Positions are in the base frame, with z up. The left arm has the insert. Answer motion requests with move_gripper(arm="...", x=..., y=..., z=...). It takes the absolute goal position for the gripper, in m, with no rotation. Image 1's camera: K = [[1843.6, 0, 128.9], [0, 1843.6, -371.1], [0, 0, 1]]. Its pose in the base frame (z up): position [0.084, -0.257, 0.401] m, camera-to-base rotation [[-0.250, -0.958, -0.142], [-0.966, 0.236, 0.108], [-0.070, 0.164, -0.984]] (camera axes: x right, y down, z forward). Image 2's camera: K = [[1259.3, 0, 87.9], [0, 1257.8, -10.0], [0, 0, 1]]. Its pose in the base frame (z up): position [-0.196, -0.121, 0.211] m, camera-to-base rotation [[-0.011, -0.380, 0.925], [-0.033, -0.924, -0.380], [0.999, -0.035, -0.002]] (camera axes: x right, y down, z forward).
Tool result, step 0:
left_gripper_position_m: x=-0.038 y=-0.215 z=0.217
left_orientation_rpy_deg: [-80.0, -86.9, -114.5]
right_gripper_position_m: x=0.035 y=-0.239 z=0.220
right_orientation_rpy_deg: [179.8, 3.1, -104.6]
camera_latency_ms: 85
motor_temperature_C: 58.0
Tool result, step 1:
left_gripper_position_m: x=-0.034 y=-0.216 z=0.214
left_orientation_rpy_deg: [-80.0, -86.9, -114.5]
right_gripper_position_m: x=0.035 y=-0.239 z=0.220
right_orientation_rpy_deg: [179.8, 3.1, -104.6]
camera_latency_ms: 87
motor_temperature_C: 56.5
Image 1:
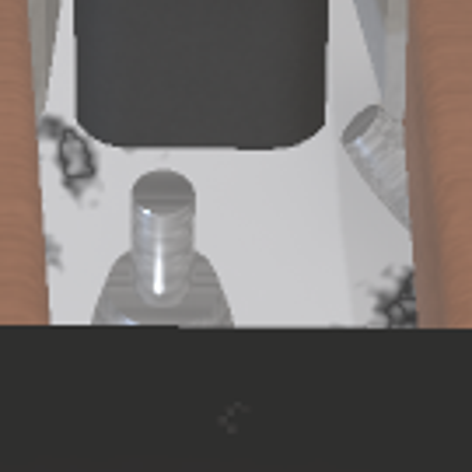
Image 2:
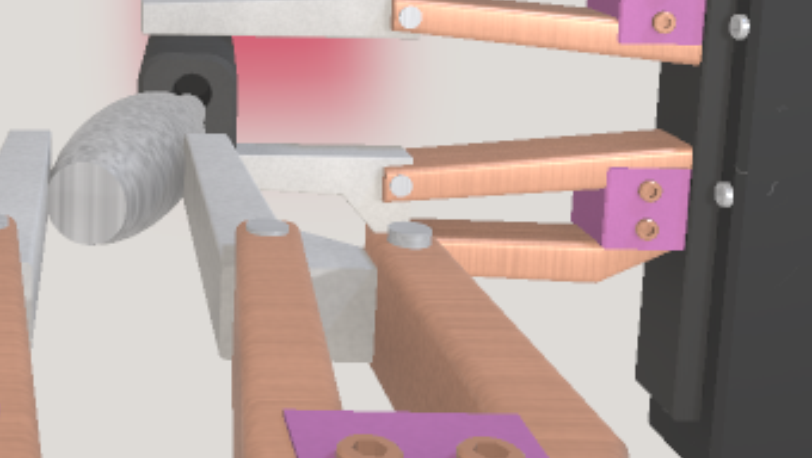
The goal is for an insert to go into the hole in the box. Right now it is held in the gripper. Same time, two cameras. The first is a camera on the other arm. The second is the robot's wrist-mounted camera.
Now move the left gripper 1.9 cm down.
move_gripper(arm="left", x=-0.034, y=-0.216, z=0.195)

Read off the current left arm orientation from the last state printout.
[-80.0, -86.9, -114.5]

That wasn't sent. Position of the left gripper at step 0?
x=-0.038 y=-0.215 z=0.217
